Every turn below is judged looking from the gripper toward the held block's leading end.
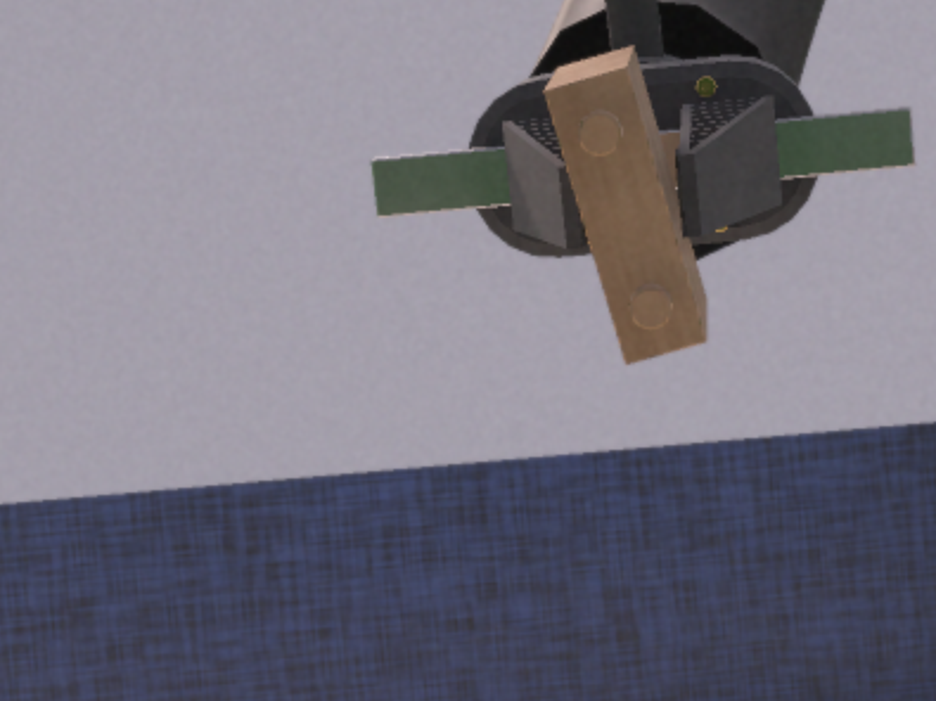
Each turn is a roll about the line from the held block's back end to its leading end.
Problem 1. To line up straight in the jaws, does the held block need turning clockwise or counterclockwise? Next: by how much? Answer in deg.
counterclockwise, 11°

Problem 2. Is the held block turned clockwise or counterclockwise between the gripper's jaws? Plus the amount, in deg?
clockwise, 11°
